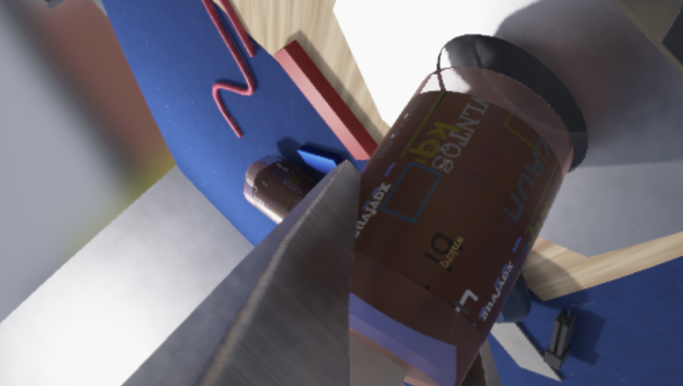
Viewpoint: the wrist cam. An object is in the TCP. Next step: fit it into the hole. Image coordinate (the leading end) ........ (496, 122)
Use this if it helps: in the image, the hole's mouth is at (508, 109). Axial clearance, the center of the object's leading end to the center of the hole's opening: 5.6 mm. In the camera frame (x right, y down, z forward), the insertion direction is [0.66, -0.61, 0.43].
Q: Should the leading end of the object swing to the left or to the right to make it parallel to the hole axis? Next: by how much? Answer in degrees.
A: right, 10 degrees
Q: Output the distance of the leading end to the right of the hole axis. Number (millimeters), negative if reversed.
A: -0.1
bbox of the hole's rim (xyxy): [436, 33, 587, 175]
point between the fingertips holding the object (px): (412, 249)
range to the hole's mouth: 15.7 cm
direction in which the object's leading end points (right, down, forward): [0.52, -0.71, 0.47]
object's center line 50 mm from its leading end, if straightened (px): (370, 261)
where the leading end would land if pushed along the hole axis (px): (507, 109)
